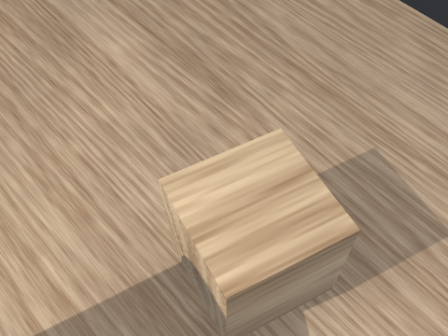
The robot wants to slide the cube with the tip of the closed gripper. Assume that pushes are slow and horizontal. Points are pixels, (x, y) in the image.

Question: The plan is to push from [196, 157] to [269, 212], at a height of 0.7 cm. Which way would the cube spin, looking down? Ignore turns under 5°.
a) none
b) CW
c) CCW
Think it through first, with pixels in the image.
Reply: In the image, it goes mostly right.
The center of mass is at [253, 239]. Projected to the push's height, it's at [251, 261].
The push's line passes above the center of mass.
Pushing right, above the center of mass, turns it clockwise.
Answer: b
